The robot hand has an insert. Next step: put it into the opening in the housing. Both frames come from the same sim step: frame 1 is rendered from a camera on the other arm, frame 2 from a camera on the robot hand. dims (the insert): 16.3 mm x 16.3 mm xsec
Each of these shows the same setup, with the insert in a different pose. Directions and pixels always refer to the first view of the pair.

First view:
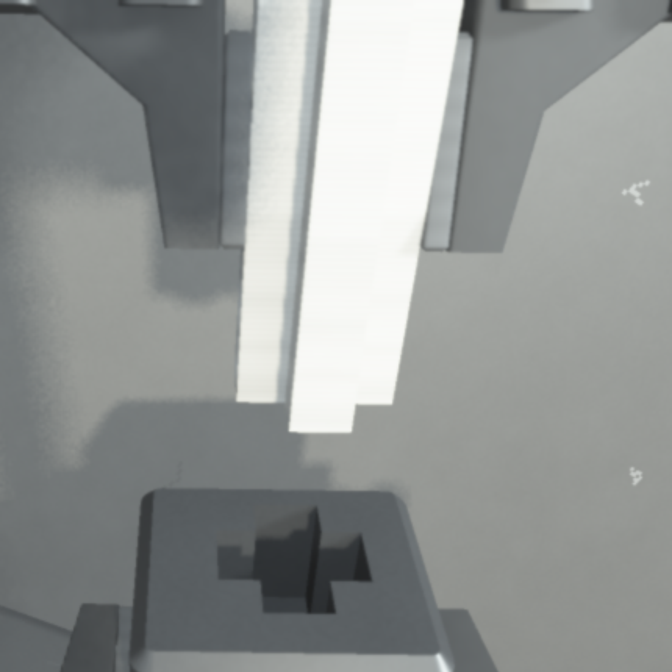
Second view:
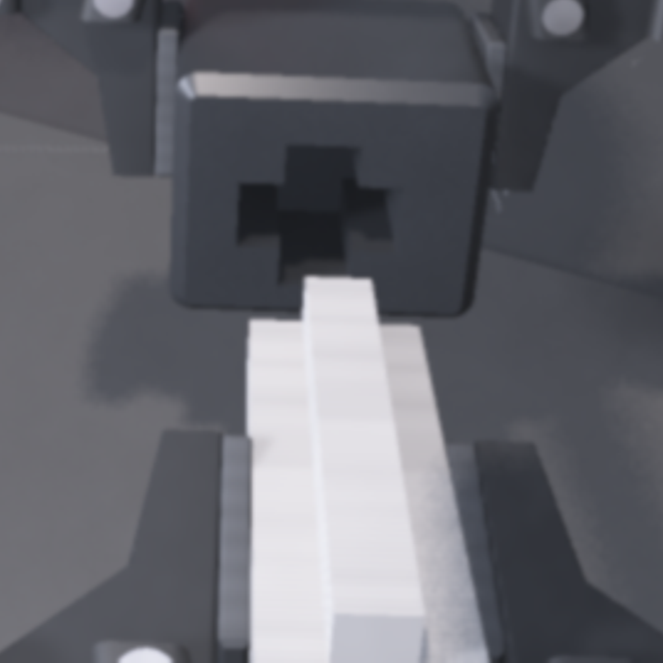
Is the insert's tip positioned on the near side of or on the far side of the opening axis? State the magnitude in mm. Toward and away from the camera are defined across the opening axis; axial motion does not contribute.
0 mm
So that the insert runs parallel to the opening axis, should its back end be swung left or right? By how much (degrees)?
0°
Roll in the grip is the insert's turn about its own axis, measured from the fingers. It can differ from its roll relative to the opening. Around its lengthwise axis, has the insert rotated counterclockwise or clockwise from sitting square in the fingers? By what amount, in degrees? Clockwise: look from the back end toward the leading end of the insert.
0°
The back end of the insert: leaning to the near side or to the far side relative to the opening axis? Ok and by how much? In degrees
0°
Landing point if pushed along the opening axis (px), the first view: (292, 555)

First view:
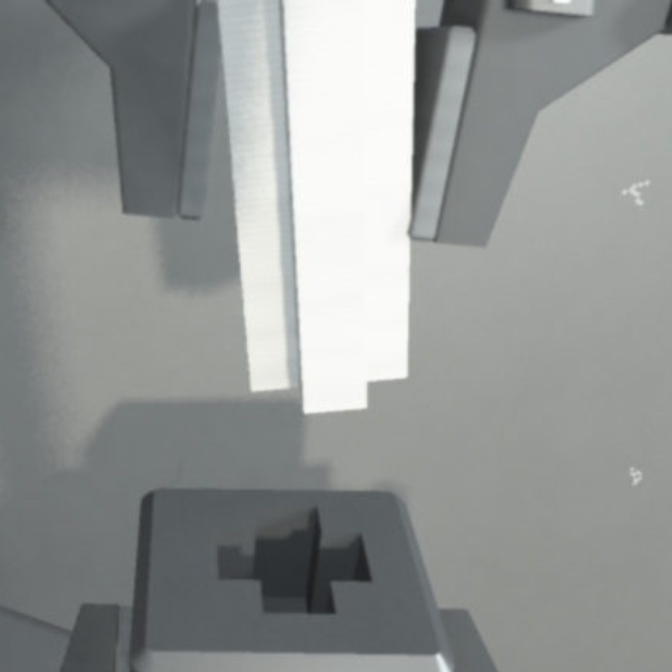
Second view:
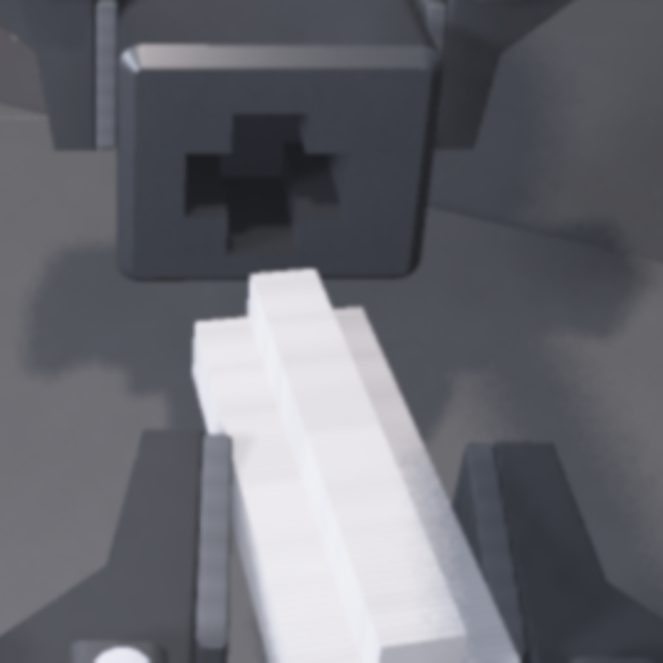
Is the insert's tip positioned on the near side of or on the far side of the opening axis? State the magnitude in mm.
2 mm to the far side
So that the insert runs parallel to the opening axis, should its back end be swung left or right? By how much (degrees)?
8° right
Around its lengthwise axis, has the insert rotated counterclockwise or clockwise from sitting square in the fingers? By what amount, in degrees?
0°
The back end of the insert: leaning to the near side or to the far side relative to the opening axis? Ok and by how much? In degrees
1° to the far side
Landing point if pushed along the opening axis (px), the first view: (303, 547)

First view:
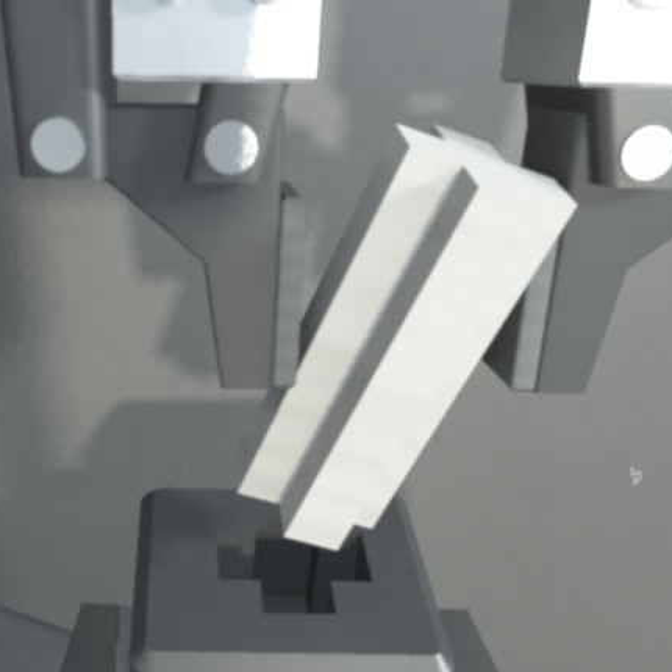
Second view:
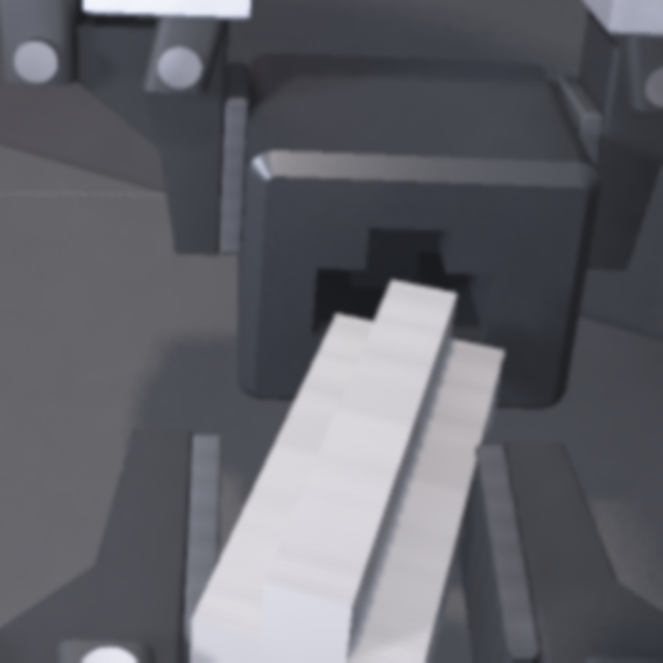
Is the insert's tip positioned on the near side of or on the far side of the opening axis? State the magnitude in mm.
2 mm to the near side
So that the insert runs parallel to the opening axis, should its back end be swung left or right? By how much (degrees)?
18° left
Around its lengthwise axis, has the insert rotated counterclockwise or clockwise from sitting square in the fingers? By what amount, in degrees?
0°
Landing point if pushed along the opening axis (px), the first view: (294, 565)

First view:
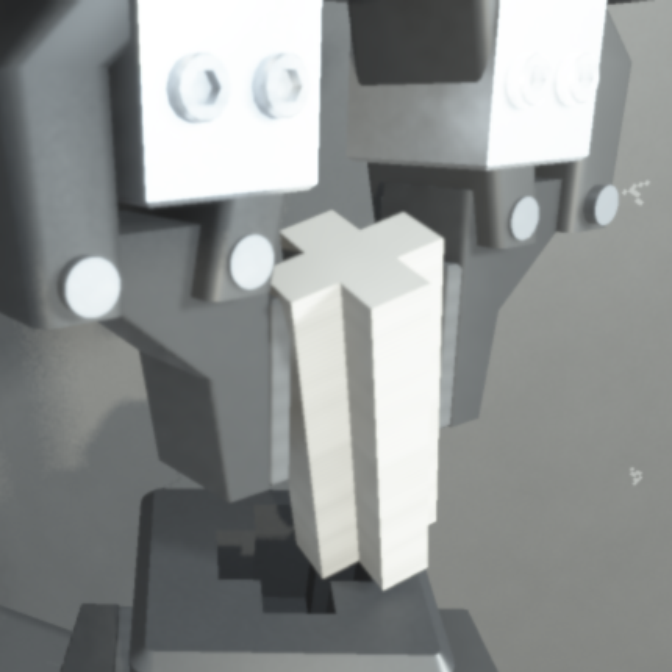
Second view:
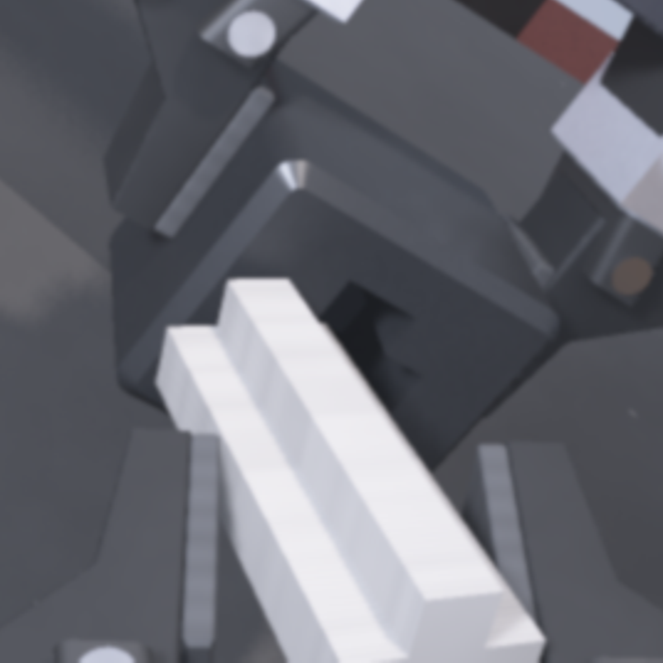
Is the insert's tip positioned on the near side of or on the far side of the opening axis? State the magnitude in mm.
4 mm to the far side
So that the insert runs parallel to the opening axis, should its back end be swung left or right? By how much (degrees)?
8° right
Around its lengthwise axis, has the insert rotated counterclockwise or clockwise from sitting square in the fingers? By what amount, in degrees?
9° clockwise
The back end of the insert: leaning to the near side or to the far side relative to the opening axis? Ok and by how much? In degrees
10° to the near side
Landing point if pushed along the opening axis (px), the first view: (363, 544)

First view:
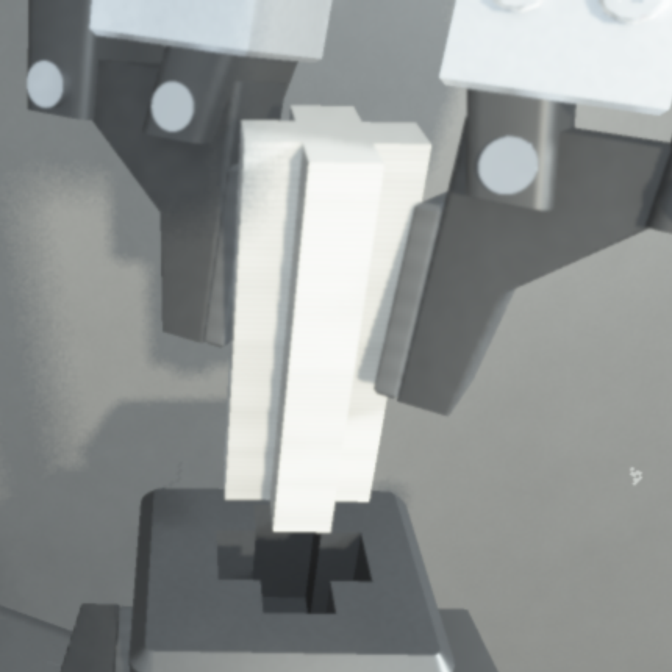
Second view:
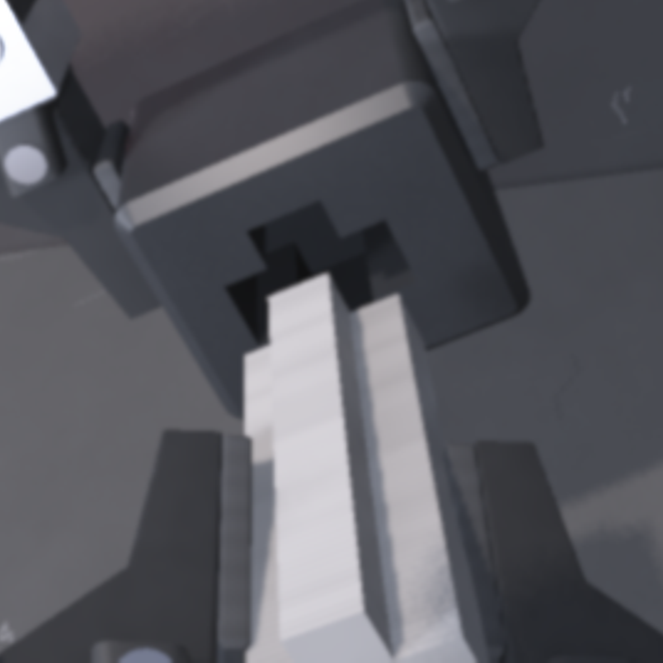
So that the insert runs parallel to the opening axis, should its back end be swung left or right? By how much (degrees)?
0°
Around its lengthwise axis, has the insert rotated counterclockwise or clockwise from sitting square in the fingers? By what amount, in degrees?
29° counterclockwise
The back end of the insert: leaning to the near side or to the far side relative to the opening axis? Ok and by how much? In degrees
0°
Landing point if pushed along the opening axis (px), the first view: (286, 555)

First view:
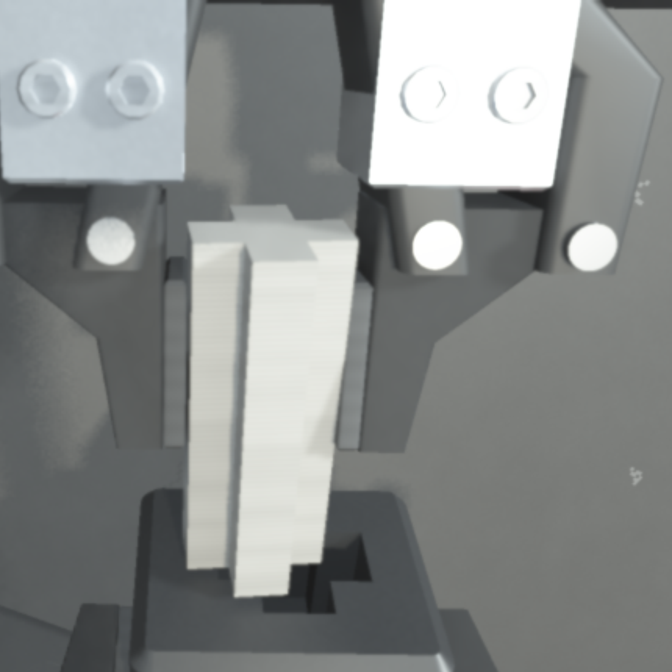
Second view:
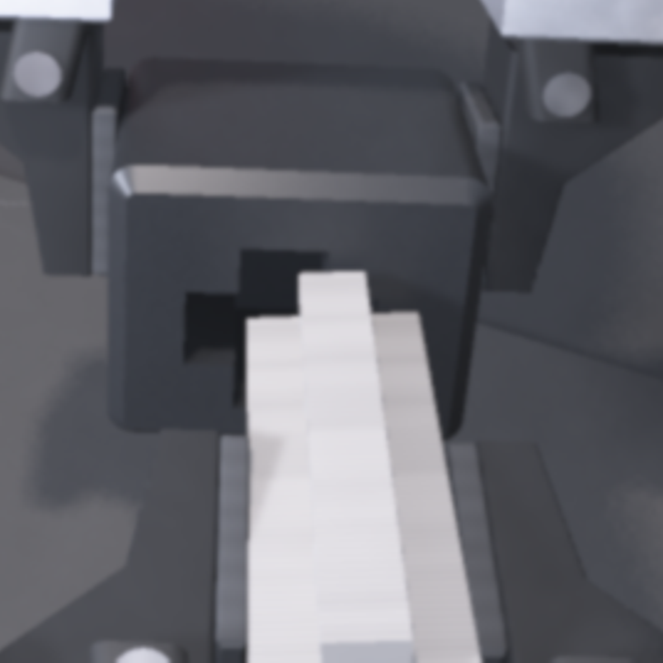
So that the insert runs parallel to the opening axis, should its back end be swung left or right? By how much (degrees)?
1° right
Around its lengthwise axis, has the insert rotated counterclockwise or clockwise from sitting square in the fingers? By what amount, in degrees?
5° counterclockwise
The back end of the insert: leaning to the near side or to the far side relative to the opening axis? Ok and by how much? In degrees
4° to the far side
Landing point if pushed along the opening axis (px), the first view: (250, 552)
